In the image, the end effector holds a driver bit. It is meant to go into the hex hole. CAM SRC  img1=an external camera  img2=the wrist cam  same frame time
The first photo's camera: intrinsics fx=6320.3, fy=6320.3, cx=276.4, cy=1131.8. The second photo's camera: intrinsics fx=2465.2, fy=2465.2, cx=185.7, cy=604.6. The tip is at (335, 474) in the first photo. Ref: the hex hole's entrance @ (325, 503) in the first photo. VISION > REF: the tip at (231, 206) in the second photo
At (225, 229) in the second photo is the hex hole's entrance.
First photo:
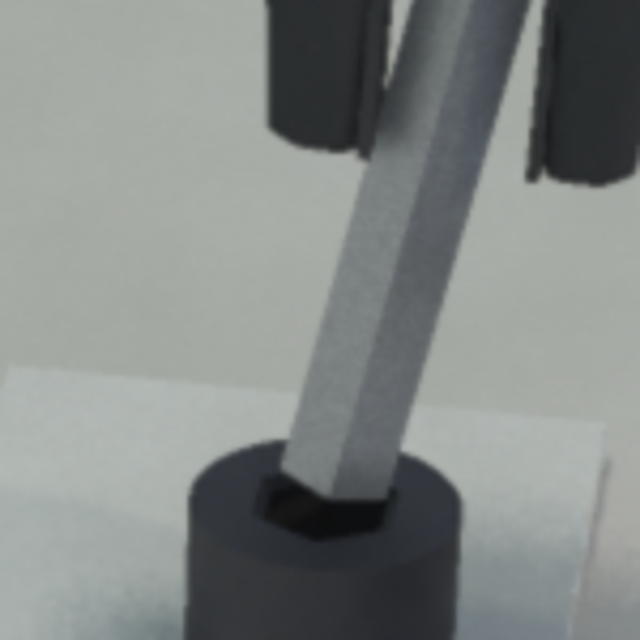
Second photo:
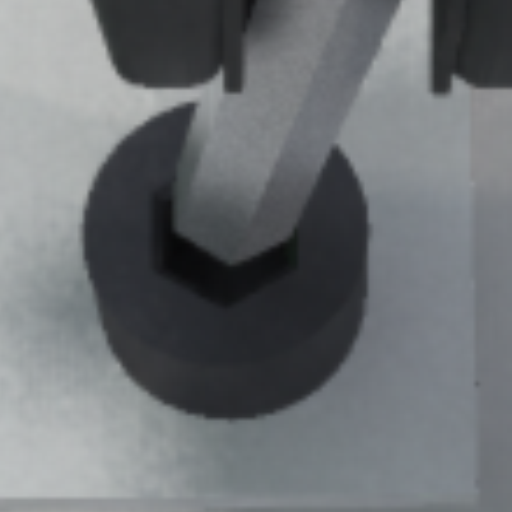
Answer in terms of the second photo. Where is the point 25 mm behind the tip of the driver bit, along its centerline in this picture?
(302, 29)
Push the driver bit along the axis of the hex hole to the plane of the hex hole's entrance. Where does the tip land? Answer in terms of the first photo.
(334, 498)
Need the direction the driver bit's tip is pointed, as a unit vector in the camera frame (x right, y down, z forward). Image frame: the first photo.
[-0.24, 0.79, 0.57]
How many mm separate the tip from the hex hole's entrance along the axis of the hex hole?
1.8 mm
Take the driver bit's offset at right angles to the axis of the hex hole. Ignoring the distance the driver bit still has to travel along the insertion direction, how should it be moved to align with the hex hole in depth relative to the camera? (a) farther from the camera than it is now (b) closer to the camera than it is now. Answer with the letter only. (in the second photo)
b
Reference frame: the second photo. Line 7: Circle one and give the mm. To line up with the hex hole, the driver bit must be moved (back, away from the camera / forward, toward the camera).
Forward, toward the camera, 0.8 mm
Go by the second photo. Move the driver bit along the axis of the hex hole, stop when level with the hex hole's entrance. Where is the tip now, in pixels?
(232, 217)
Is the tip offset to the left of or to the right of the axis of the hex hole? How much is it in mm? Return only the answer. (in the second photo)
Right, 0.6 mm
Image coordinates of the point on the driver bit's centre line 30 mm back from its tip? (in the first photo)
(444, 94)
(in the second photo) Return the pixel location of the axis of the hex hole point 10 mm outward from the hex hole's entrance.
(218, 168)
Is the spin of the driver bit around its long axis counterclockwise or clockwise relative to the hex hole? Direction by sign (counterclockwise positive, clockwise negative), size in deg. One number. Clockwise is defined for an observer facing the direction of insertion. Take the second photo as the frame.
-1
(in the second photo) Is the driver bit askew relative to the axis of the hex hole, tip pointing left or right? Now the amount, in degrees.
Left, 12 degrees
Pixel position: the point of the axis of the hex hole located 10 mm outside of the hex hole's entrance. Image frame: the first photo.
(332, 375)
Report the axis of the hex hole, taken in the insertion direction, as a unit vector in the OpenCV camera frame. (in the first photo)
[-0.04, 0.82, 0.57]
